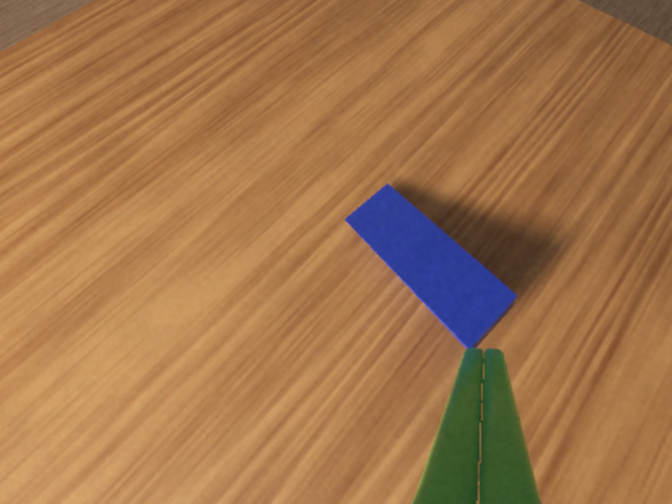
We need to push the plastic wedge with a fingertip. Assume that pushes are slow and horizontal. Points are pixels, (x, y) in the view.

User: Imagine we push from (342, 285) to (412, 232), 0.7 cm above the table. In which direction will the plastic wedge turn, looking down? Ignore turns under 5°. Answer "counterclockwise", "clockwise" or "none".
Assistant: clockwise
